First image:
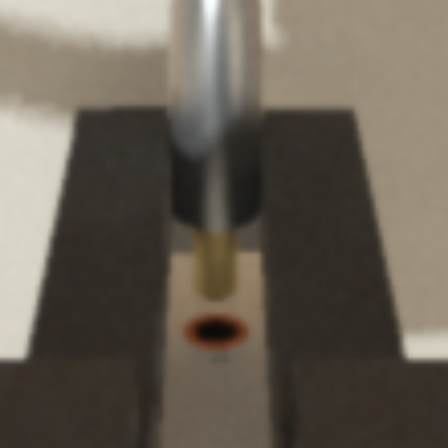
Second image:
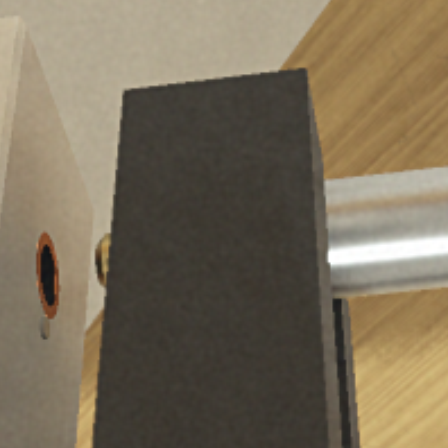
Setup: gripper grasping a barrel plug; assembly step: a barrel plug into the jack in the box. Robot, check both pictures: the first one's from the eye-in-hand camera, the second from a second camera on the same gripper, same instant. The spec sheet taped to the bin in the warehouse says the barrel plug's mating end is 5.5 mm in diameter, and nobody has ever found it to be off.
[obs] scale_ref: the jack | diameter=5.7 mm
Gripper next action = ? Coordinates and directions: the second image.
It's lined up and straight, so guide it straight in.
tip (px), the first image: [215, 292]
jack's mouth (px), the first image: [216, 331]
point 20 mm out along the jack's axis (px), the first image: [216, 179]
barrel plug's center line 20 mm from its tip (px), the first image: [215, 138]
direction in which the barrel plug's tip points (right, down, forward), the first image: [0.00, 0.97, 0.25]
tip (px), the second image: [100, 264]
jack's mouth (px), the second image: [47, 275]
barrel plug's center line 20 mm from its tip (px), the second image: [315, 240]
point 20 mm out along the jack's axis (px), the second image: [262, 251]
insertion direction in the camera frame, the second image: [-0.99, 0.13, 0.10]
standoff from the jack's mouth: 4.9 mm
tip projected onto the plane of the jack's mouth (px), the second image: [48, 270]
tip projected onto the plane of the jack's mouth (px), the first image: [215, 328]
